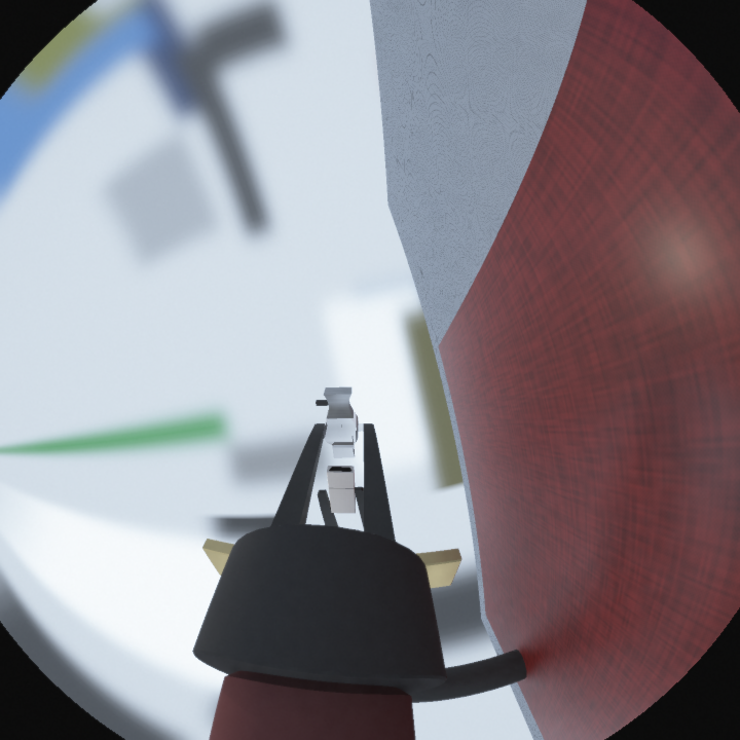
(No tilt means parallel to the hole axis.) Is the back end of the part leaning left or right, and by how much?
Left, 2°
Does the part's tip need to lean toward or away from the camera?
It needs to lean toward the camera.
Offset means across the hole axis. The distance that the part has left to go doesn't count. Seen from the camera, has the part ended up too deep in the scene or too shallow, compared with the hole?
Too shallow
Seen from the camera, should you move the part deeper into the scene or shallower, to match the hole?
Deeper
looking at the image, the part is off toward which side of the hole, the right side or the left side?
the right side
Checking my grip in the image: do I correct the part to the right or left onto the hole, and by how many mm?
Left, 3.5 mm
